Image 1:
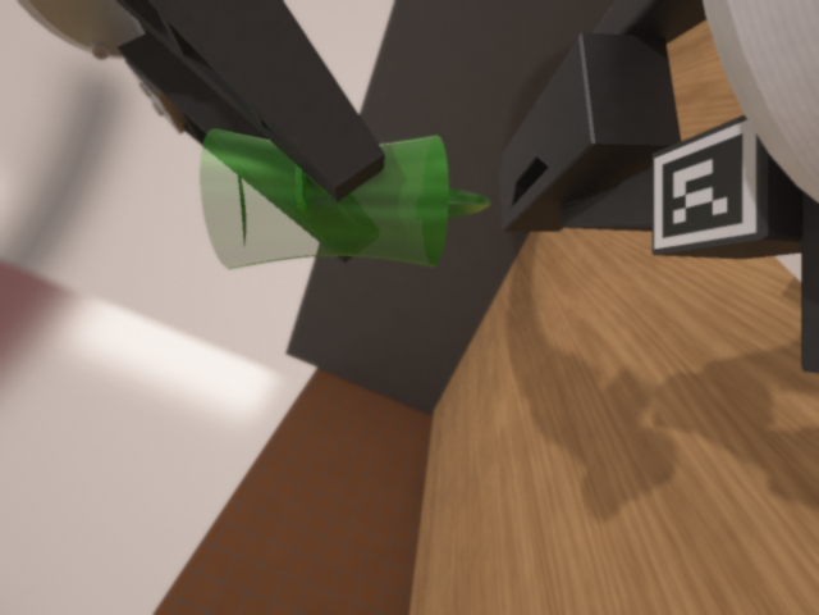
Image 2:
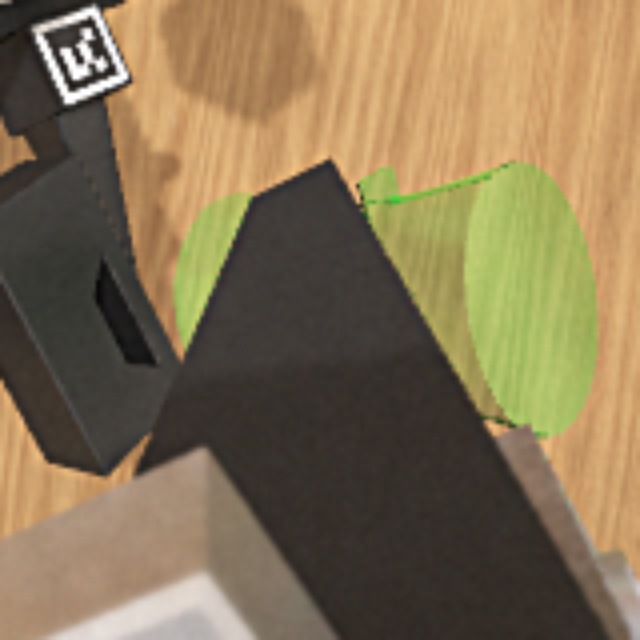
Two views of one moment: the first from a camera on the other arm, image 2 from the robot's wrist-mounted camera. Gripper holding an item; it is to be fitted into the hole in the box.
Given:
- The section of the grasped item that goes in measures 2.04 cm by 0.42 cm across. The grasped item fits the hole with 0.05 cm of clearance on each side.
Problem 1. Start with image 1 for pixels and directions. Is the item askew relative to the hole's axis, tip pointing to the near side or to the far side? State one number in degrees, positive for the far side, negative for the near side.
1
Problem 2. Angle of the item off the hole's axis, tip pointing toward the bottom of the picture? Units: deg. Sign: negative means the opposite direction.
0
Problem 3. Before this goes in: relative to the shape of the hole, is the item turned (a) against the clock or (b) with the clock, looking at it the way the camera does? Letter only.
b
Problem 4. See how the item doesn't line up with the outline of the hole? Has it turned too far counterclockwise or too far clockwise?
clockwise
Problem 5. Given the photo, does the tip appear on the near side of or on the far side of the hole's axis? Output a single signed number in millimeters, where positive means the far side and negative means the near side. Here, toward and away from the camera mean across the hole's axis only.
-3.2
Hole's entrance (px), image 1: [526, 180]
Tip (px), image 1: [484, 204]
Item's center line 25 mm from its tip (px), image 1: [385, 203]
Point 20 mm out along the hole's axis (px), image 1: [450, 178]
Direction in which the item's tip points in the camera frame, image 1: [0.99, -0.03, 0.14]
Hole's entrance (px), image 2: [122, 320]
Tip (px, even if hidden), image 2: [192, 296]
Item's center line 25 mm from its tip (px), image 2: [306, 296]
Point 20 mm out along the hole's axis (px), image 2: [202, 325]
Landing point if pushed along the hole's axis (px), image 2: [147, 295]
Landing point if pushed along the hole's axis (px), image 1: [528, 204]
